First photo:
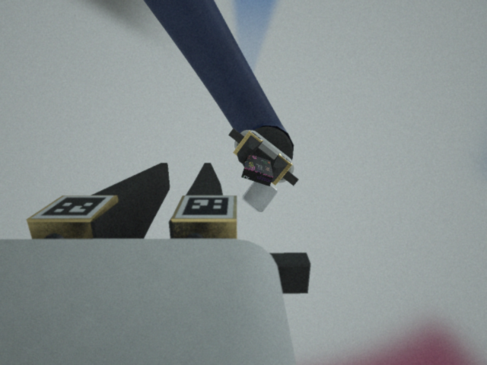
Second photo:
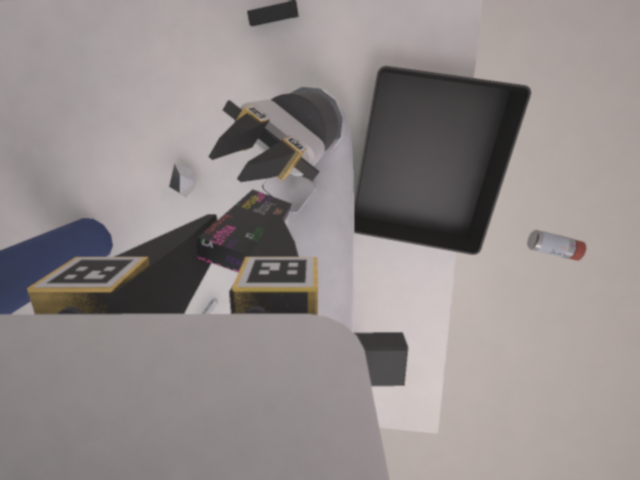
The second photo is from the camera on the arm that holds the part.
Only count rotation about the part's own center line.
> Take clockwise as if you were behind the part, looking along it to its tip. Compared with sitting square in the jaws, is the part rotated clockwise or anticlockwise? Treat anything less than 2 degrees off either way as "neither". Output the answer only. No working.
clockwise
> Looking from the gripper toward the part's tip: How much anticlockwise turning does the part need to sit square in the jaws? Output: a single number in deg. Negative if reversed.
+20
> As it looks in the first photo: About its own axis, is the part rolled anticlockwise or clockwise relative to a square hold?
anticlockwise
